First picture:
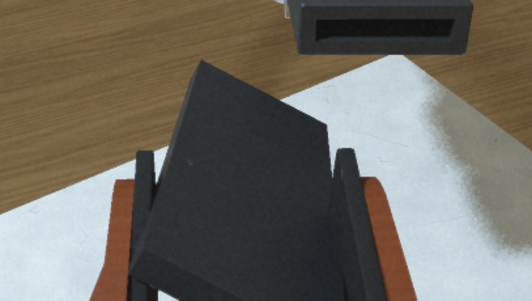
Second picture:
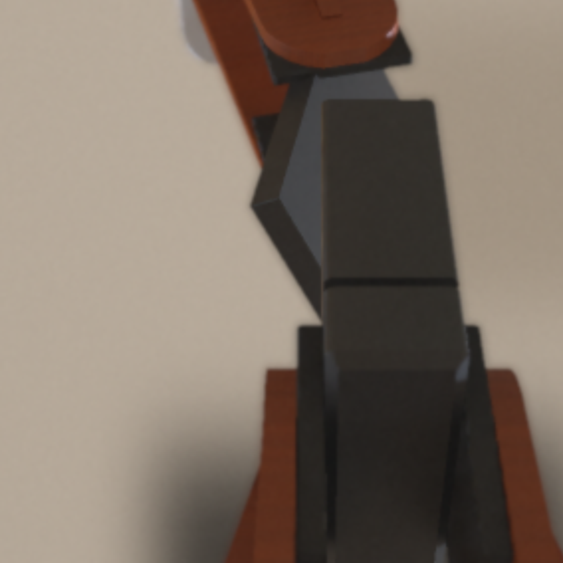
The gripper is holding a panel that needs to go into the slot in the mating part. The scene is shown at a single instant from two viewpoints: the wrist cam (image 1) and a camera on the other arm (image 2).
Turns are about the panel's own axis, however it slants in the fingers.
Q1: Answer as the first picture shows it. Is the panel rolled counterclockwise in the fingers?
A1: No
